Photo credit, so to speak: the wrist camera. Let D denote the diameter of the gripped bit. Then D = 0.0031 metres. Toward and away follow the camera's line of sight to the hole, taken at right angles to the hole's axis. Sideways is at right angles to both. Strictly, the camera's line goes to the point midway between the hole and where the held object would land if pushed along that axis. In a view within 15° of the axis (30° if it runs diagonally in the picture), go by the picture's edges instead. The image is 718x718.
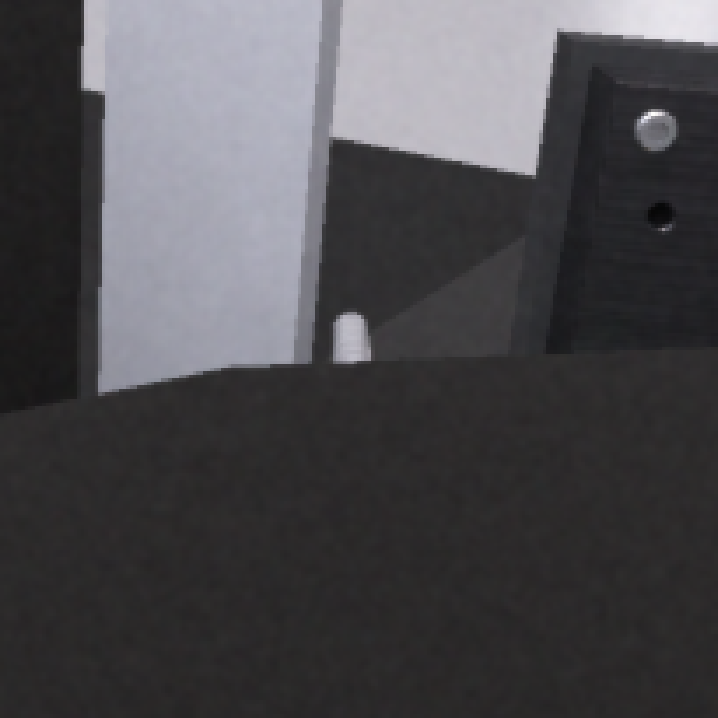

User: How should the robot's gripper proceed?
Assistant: Tilt the gripped bit's back end 3.6° left, pivoting on its leading end. Shift the gripped bit 34 mm right and 18 mm farther from the camera. Then guide it straight in.
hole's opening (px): [661, 216]
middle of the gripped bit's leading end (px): [350, 328]
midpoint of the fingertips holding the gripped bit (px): [364, 483]
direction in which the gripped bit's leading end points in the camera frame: [0.01, -0.27, 0.96]
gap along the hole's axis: 42 mm
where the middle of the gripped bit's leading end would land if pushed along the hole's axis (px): [355, 208]
